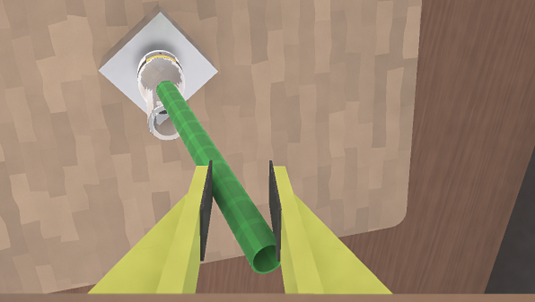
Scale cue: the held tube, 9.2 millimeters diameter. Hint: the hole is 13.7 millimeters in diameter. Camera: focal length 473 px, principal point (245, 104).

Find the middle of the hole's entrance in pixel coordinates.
(168, 122)
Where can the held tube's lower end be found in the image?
(166, 89)
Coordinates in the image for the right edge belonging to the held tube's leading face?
(175, 87)
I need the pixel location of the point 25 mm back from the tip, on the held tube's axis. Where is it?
(178, 110)
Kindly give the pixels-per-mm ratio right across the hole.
2.1
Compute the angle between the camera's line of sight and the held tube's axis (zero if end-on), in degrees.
24°
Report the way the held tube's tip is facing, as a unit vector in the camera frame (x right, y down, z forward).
[-0.35, -0.38, 0.86]
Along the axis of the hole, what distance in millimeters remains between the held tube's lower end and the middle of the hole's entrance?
2.2 mm
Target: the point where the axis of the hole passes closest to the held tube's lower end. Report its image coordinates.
(168, 124)
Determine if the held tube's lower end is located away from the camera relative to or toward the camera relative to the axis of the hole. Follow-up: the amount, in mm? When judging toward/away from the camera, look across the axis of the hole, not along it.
Toward, 17.4 mm
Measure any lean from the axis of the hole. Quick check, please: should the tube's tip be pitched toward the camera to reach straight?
No
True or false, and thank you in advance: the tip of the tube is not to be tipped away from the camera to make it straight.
False
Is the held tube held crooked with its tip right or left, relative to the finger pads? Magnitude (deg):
Left, 20°
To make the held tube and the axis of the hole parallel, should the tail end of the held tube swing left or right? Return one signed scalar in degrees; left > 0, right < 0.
8
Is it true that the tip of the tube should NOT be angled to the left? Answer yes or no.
yes
